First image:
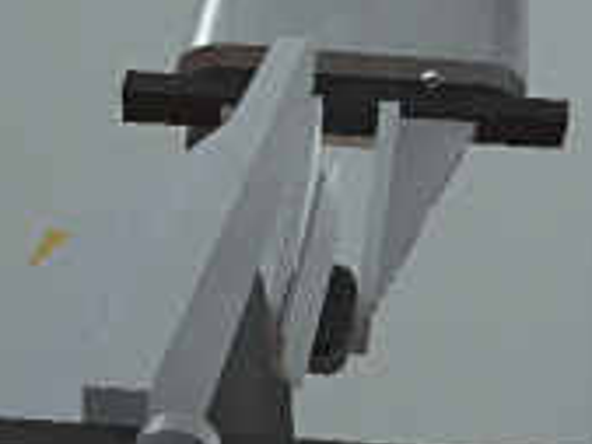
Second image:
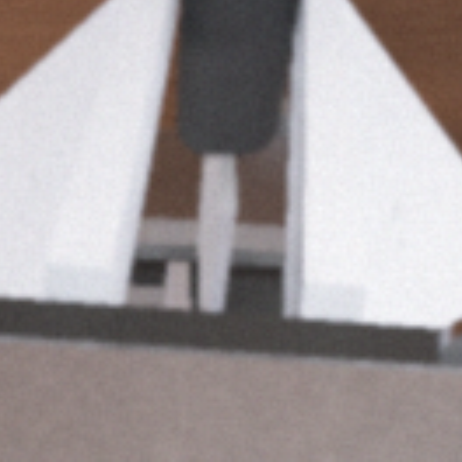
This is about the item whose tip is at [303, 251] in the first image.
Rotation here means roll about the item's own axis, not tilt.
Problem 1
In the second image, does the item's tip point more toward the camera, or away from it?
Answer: Away

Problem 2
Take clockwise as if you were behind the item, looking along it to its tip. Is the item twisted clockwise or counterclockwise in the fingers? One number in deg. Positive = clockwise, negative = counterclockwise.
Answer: -7
